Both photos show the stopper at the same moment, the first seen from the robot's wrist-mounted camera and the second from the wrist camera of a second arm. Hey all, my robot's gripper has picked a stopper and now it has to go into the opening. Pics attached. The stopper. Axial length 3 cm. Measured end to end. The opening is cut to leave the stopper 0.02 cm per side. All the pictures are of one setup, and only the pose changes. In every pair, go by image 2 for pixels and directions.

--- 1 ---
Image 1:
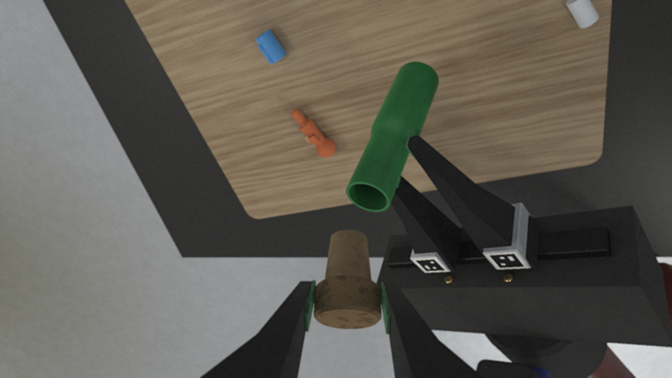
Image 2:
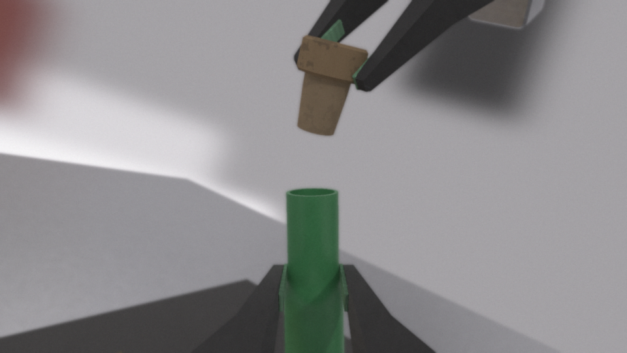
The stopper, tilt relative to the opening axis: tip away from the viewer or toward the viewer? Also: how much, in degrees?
Away, 14°
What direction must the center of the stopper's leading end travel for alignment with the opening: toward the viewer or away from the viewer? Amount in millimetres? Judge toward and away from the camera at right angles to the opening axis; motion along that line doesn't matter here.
Toward, 1.7 mm
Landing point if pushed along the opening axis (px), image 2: (316, 191)

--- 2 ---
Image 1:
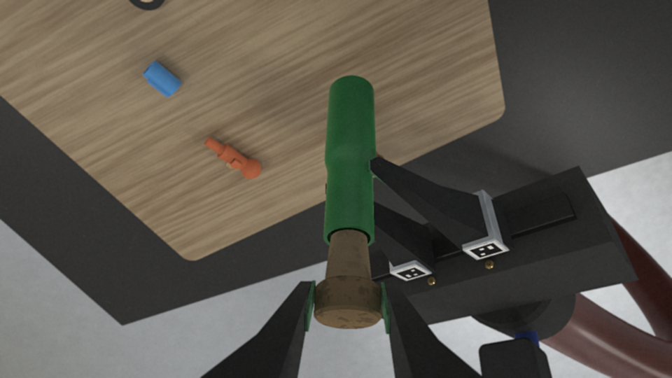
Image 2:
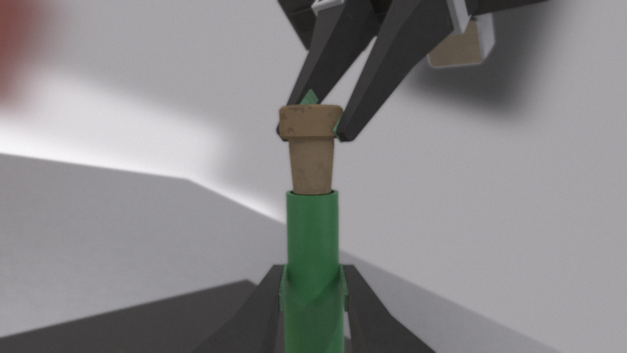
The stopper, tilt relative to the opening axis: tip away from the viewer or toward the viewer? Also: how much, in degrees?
0°
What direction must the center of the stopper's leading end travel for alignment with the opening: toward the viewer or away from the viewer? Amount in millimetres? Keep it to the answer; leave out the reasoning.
0.0 mm
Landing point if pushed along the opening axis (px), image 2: (312, 191)

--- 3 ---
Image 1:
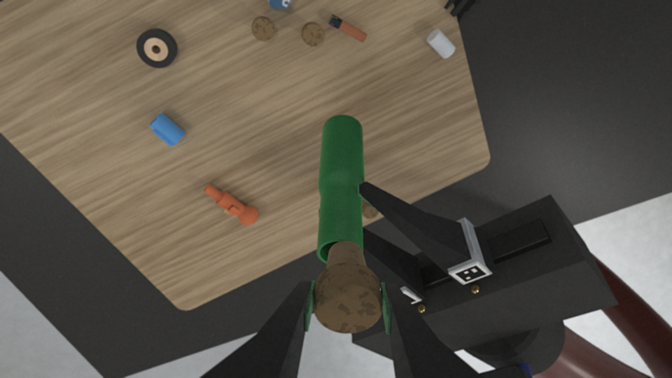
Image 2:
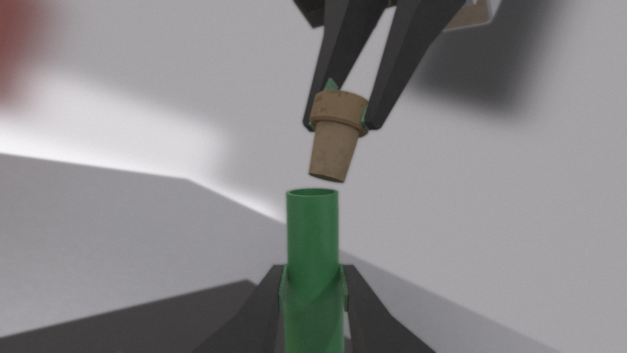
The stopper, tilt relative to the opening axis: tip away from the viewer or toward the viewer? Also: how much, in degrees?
Toward, 15°
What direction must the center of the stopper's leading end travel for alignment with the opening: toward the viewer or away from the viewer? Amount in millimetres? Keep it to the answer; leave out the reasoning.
Toward, 2.5 mm
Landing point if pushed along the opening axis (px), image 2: (326, 190)

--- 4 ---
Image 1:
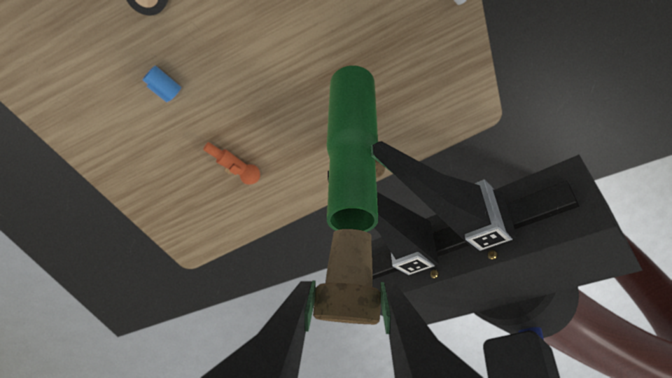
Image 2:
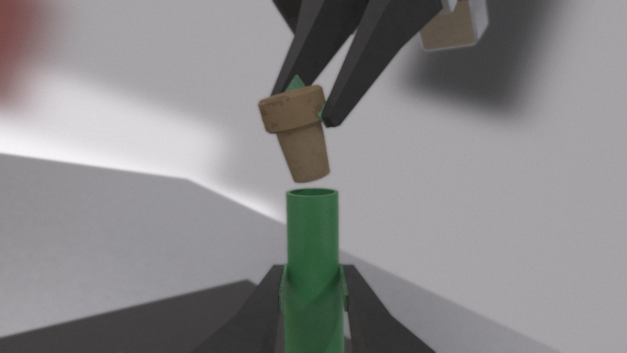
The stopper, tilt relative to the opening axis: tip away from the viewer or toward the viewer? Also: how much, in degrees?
Away, 10°
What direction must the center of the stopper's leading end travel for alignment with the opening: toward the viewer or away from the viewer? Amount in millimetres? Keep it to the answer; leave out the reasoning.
Away, 0.1 mm
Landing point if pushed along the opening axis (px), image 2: (312, 191)

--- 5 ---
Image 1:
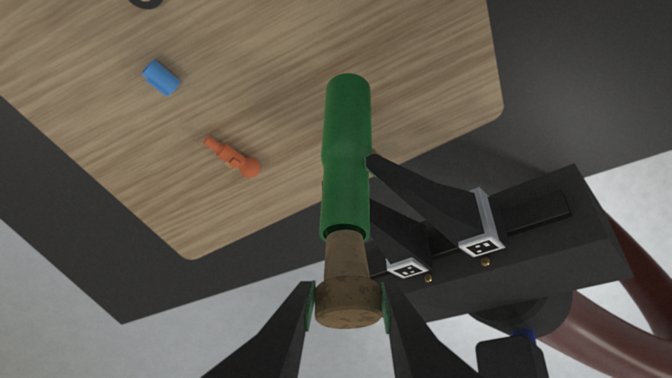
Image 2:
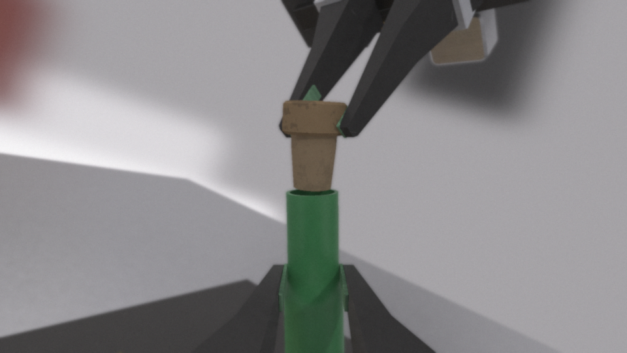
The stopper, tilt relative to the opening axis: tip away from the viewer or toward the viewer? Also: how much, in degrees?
Away, 3°
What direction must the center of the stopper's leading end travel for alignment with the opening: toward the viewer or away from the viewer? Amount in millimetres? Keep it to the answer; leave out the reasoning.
0.0 mm
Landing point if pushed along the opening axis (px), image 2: (312, 191)
